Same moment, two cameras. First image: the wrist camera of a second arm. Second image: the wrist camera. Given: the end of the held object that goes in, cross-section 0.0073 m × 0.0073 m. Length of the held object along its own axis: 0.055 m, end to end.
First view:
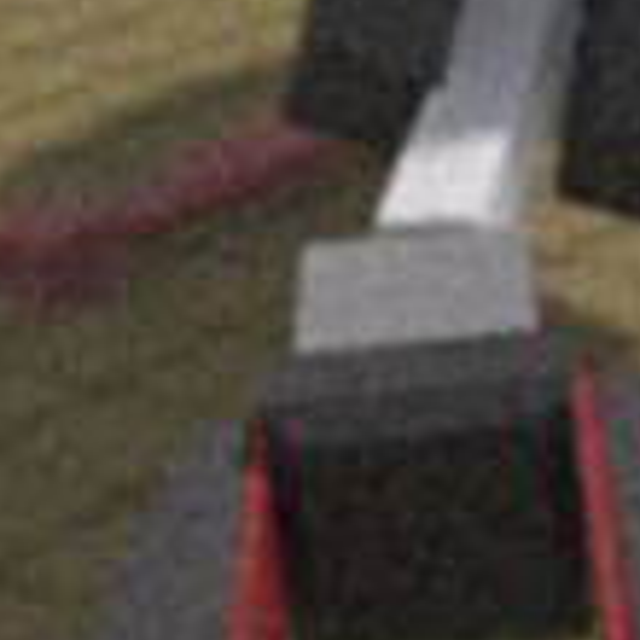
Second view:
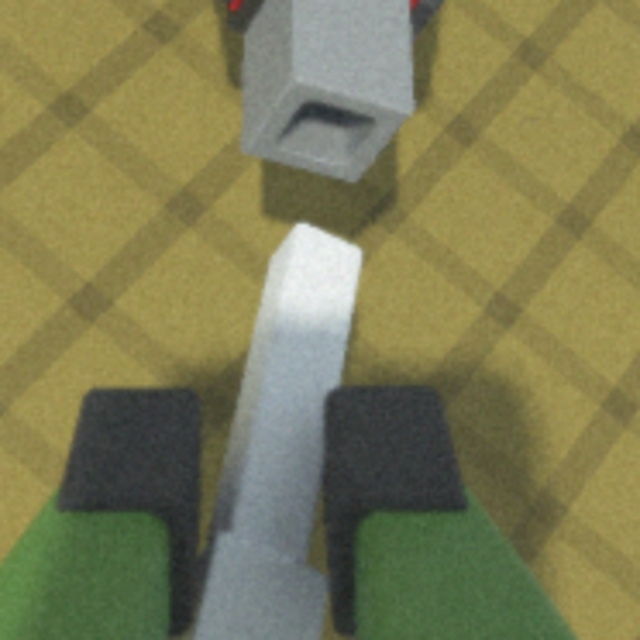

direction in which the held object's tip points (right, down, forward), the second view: [0.17, -0.72, 0.67]
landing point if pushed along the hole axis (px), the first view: x=433, y=359
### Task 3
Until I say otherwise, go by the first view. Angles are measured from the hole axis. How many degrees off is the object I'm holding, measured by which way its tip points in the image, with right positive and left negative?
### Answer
-11°
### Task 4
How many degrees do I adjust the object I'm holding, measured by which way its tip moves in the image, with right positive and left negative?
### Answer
11°
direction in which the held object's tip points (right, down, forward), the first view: [-0.19, 0.55, -0.81]
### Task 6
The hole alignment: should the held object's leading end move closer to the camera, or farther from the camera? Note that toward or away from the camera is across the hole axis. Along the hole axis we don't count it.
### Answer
closer
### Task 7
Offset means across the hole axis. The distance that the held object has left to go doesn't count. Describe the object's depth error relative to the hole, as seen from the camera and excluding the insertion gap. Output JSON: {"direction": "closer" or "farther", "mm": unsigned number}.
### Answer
{"direction": "farther", "mm": 1.8}
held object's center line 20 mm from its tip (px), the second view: x=284, y=410
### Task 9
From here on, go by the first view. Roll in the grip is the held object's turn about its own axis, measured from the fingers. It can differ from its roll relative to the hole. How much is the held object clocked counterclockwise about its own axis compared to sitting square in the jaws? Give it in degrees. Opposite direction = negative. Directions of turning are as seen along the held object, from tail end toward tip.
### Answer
-25
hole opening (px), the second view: x=326, y=133
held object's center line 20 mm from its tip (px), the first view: x=480, y=134
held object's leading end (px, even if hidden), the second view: x=316, y=254
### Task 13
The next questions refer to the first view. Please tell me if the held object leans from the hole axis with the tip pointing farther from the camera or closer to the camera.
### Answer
farther
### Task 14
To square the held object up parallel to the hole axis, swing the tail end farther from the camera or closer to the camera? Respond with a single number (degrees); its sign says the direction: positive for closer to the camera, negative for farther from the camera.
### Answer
-6
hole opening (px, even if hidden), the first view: x=425, y=332
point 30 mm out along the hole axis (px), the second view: x=328, y=387
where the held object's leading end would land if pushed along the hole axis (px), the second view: x=316, y=143
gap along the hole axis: 13.9 mm
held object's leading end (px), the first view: x=431, y=268
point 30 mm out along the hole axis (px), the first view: x=421, y=155
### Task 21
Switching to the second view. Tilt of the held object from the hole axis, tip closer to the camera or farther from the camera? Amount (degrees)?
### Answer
9 degrees farther
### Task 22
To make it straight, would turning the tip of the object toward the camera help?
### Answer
Yes
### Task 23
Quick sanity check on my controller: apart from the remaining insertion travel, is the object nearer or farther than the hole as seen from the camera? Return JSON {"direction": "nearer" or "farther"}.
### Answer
{"direction": "farther"}
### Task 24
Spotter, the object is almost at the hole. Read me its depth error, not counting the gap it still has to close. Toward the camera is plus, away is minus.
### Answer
-1.6 mm
